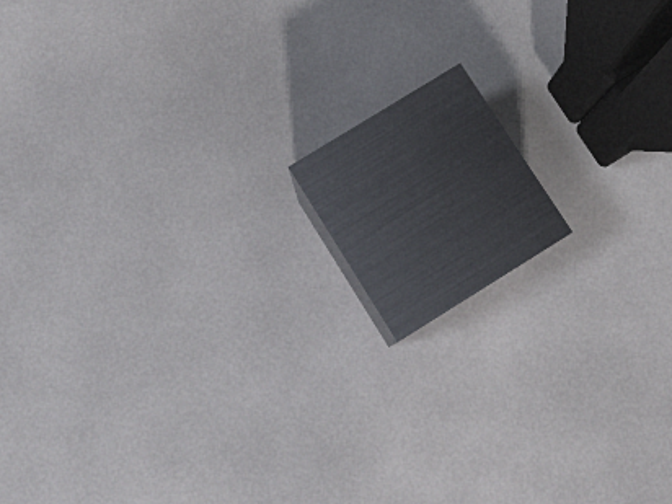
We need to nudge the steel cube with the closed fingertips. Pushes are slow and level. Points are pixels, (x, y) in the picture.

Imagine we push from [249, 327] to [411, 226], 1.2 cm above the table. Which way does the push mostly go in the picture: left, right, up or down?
right

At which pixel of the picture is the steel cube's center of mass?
[421, 215]

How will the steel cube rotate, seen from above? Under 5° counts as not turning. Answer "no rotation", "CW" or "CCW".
no rotation
